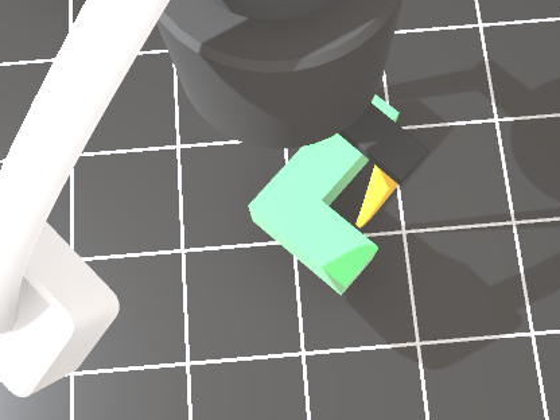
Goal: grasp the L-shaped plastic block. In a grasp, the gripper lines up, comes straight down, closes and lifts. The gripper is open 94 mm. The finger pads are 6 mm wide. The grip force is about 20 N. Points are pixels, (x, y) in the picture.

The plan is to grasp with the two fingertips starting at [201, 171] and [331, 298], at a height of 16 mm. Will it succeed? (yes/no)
no
